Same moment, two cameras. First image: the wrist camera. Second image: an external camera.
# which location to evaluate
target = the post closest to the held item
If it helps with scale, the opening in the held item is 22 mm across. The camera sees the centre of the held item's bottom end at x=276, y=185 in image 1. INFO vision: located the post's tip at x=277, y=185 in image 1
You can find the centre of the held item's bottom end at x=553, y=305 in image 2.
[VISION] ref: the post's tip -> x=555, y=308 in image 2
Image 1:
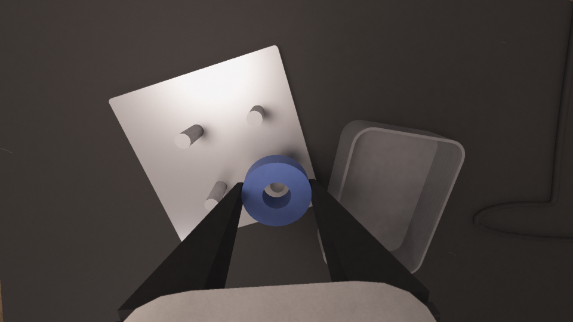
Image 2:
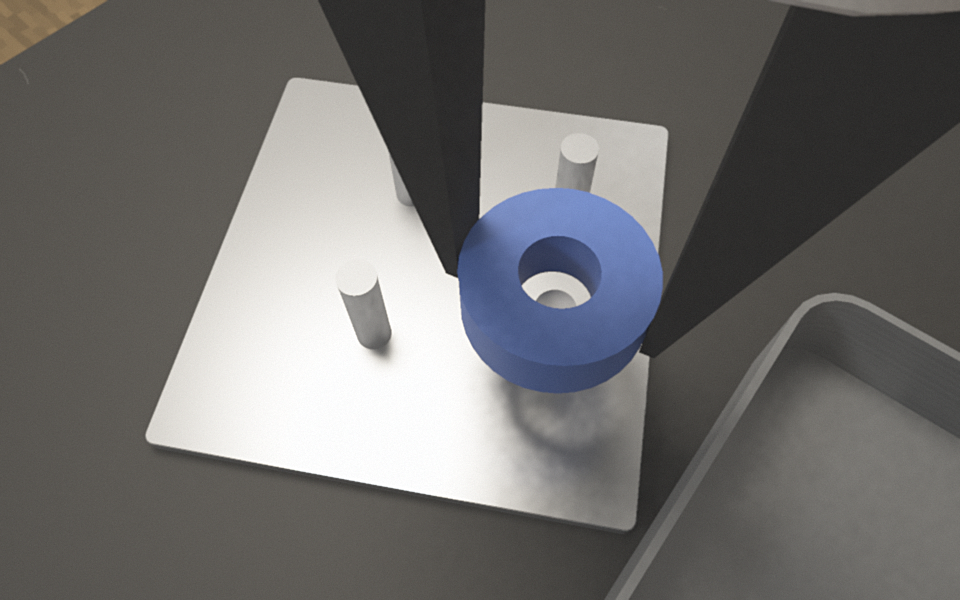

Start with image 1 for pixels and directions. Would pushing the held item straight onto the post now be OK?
Yes. It's lined up and straight, so guide it straight on.
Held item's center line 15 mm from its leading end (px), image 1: x=276, y=193
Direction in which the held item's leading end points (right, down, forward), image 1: [-0.04, -0.32, 0.95]
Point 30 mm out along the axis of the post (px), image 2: x=565, y=253
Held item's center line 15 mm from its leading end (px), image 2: x=558, y=279
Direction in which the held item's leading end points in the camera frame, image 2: [0.01, 0.46, 0.89]
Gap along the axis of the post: 0 mm
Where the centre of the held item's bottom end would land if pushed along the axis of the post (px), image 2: x=553, y=305
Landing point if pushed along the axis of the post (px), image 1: x=276, y=185
